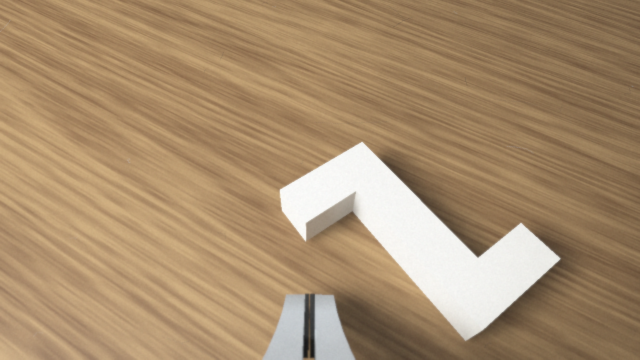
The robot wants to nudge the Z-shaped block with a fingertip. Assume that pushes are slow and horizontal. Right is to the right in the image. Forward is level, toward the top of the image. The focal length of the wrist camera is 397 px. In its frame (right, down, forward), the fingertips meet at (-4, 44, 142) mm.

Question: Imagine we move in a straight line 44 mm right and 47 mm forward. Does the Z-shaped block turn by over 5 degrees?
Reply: Yes.
